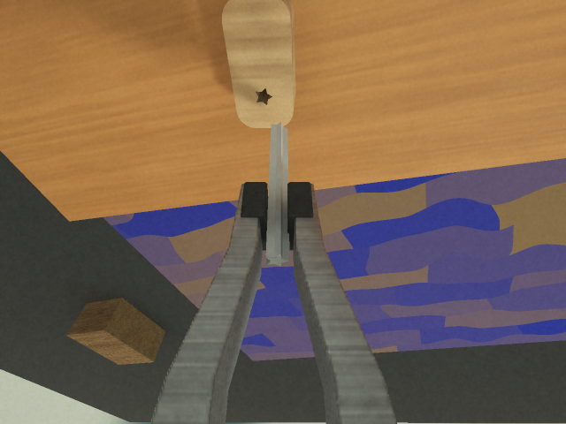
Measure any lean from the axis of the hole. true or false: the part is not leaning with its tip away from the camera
true

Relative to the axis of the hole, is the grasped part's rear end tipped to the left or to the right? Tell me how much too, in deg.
7 deg right

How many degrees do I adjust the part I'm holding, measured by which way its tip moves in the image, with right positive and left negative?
7°

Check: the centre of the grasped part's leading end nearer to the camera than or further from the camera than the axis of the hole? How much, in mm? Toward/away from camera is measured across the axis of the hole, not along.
6.0 mm further

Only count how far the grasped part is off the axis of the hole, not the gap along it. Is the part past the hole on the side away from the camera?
Yes

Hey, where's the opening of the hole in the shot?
(263, 96)

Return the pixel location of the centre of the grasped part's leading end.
(278, 128)

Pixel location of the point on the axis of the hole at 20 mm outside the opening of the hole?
(258, 112)

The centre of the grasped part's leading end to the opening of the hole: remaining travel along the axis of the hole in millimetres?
18.5 mm

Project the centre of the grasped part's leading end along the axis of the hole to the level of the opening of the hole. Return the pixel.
(281, 113)

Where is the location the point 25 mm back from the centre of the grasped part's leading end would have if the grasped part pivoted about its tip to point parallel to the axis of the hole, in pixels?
(273, 153)

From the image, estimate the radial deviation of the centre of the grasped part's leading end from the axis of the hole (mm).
13.6
